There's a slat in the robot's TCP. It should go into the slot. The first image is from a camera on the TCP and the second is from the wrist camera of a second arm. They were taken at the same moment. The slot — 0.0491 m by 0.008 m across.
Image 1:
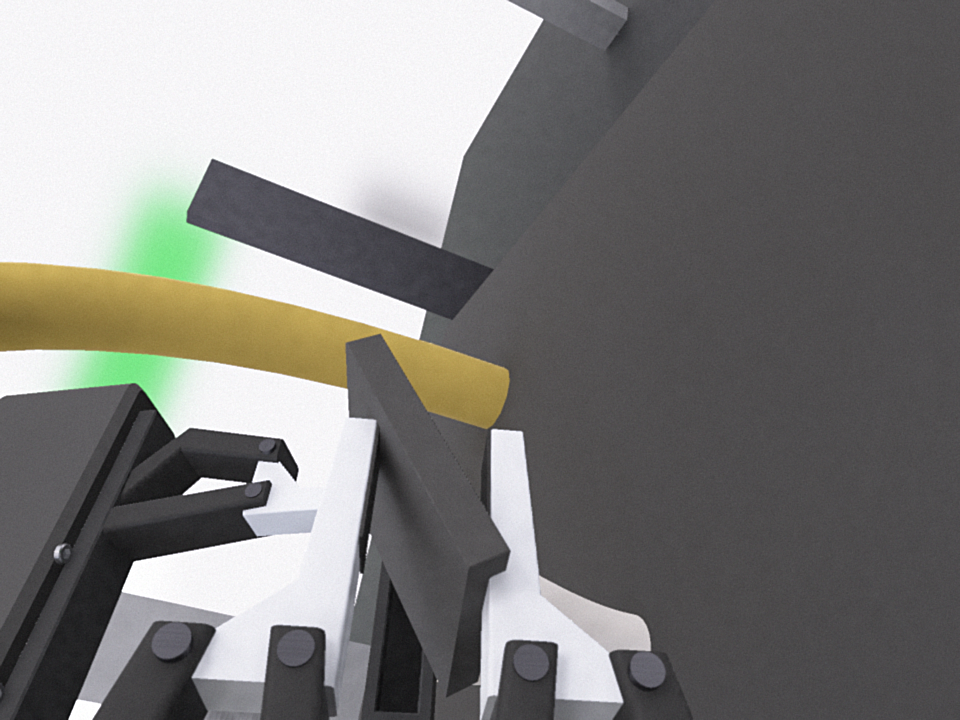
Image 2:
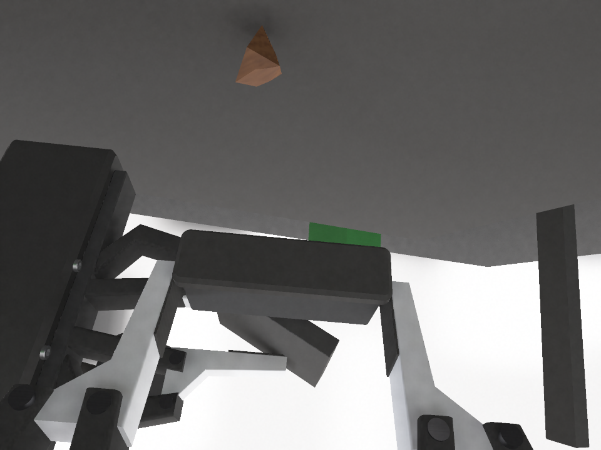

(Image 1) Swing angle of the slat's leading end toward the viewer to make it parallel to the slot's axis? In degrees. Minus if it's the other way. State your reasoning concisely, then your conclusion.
If it were straight, the slat would be seen about 28° from end-on
It's seen about 28° from end-on
Its rear end leans 28 - 28 = 0°
=> 0
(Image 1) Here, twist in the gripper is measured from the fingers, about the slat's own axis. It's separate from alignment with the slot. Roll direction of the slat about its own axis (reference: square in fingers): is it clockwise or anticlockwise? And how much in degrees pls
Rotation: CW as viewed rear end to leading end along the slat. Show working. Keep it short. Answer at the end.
Across its leading end, its midline runs from (393, 586) to (424, 573)
Square in the fingers, that would run from (392, 579) to (425, 581)
So it's rolled about 29° anticlockwise
=> 29° anticlockwise
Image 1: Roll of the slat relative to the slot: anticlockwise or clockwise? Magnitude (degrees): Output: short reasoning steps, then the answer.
Across its leading end, its midline runs from (393, 586) to (424, 573)
Matched to the slot, that would run from (392, 579) to (425, 581)
So it's rolled about 29° anticlockwise
=> 29° anticlockwise
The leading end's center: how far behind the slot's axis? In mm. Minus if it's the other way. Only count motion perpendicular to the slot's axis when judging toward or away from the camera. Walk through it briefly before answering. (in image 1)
Image 1: leading end at (409, 580), slot at (408, 591)
Image 2: leading end at (272, 308), slot at (281, 297)
Let g be the gap along the axis, d the offset away from image 1's camera, and s the offset to the right in image 1
s ≈ -0.1 mm
In image 1 it looks 2.1 mm out along the axis: 0.46 g + 0.89 d = 2.1
In image 2 it looks -2.8 mm across the axis (right is positive): 1.0 d + 0.03 s = -2.8
Solving: g = 10.0 mm, d = -2.8 mm
=> -2.8
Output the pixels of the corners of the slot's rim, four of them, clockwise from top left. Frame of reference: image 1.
(401, 494), (434, 496), (417, 712), (375, 710)
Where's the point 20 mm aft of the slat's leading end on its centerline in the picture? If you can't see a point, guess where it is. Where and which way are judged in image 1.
(412, 525)
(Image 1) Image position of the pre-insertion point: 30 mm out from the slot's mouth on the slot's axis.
(413, 512)
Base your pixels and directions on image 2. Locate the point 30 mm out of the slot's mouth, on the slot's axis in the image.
(279, 328)
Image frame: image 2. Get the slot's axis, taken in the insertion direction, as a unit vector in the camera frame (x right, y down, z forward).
[0.08, -0.52, -0.85]
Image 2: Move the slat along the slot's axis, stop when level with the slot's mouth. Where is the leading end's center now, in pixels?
(272, 296)
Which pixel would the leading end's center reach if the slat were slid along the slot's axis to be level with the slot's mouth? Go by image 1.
(407, 603)
